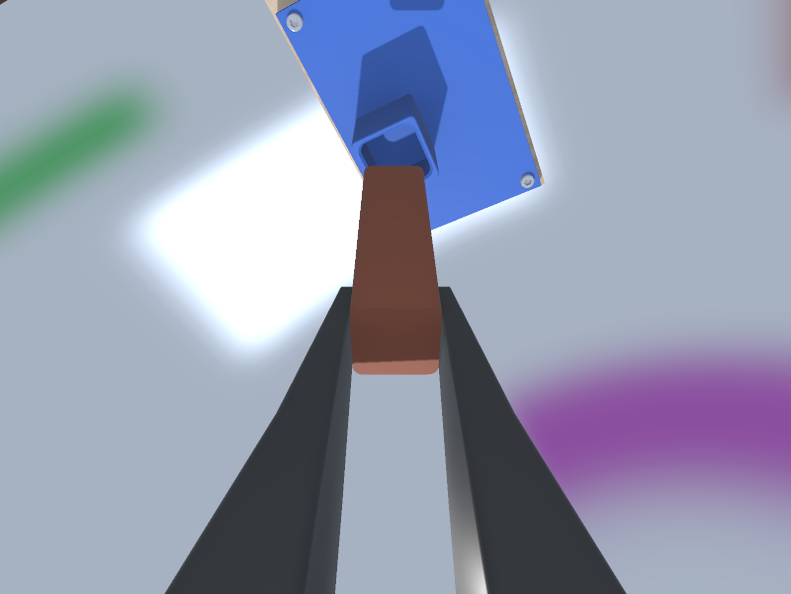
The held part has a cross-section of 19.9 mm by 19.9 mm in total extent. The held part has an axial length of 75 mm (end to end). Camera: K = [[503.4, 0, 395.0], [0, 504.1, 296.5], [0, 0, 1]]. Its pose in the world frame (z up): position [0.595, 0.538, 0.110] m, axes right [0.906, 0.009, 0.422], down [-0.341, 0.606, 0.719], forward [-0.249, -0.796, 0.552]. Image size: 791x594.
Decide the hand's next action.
Roll the held part 25 degrees counterclockwise, as seen from its rear end. Shift the held part 1.1 mm right and 1.7 mm to the far side. Then slide it straight in.
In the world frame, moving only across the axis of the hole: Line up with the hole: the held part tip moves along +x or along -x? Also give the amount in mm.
+x, 0.3 mm
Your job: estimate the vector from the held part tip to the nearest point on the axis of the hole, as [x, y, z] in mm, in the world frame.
[0.3, 0.0, 2.0]
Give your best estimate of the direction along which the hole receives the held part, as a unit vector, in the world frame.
[0.00, -1.00, 0.00]
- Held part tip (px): [393, 193]
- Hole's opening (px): [396, 160]
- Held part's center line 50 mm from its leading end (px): [394, 278]
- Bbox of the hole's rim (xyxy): [357, 122, 433, 195]
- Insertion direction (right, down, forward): [-0.01, -0.61, 0.80]
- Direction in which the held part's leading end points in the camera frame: [-0.01, -0.61, 0.80]
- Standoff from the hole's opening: 33.2 mm
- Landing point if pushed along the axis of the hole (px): [393, 156]
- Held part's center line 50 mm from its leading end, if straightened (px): [394, 278]
